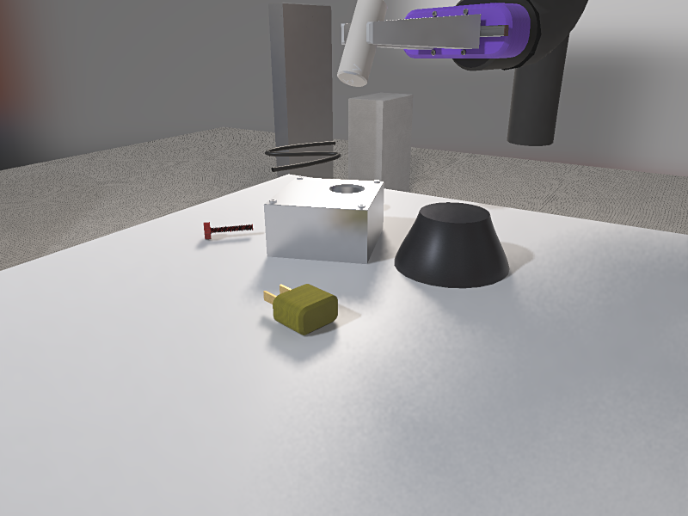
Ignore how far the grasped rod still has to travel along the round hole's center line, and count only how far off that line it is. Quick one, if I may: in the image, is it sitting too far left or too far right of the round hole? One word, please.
right
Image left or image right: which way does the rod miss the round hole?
Image right
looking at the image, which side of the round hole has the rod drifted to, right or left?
right
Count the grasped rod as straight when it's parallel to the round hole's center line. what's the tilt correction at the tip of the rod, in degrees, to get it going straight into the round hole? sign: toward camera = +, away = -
-28°
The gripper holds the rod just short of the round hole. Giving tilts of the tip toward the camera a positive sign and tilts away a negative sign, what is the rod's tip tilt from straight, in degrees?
+28°
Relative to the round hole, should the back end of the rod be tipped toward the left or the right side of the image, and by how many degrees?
Toward the left side, 15 degrees
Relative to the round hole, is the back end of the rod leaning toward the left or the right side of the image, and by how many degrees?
Toward the right side, 15 degrees
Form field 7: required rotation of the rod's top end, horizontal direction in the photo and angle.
Left, 15°
